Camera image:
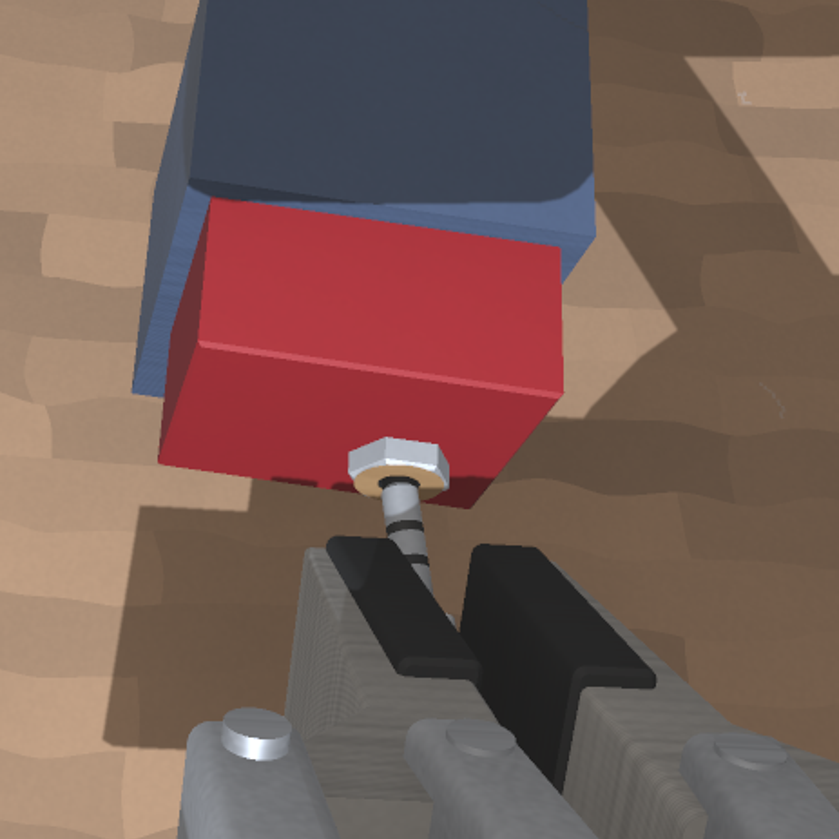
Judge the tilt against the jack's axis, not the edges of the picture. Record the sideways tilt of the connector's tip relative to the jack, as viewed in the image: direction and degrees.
Left, 9°
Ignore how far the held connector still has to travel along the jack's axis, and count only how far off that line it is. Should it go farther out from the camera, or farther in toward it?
Farther out from the camera, 2.9 mm.
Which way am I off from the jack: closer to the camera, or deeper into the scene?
Closer to the camera.
